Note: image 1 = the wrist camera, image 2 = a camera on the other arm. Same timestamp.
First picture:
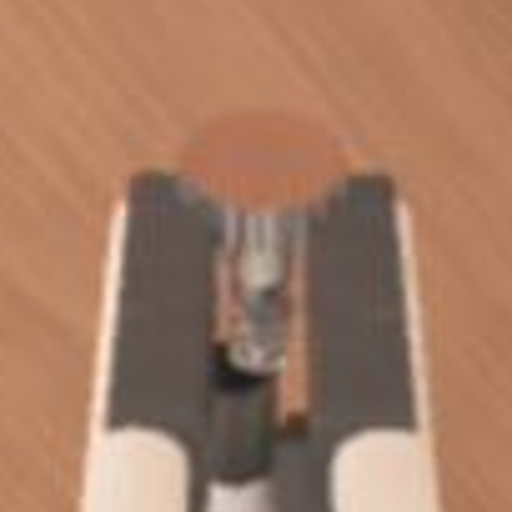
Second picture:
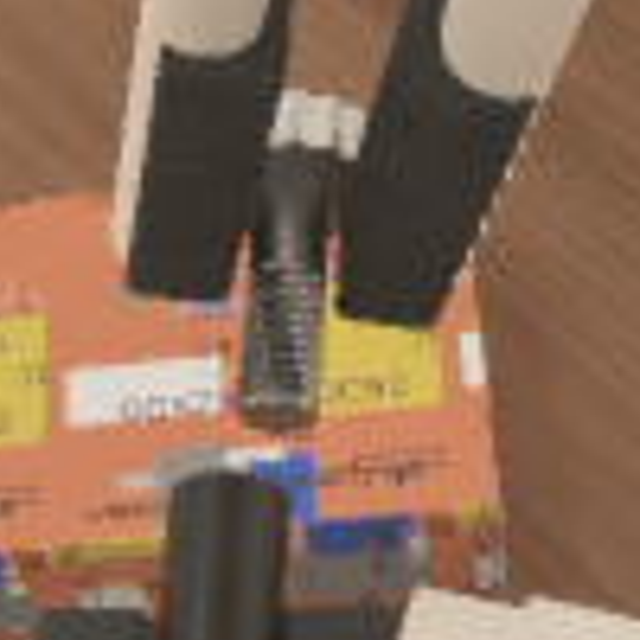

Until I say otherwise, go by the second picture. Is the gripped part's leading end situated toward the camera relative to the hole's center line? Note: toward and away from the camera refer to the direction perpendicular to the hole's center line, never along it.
Yes
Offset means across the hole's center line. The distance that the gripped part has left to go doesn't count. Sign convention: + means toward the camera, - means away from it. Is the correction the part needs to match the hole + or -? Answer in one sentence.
The correction is -.
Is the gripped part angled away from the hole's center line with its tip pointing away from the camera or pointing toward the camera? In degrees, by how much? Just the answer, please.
Toward, 1 degree
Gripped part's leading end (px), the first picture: [261, 348]
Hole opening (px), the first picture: [234, 366]
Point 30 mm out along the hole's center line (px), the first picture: [232, 190]
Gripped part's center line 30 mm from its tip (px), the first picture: [262, 161]
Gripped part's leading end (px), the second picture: [277, 417]
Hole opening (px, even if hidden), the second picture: [230, 494]
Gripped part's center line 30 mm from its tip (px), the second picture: [295, 149]
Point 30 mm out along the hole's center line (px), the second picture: [252, 219]
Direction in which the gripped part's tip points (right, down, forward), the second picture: [-0.06, 0.94, -0.34]
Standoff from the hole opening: 6.9 mm
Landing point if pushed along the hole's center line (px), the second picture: [272, 484]
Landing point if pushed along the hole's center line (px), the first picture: [260, 386]
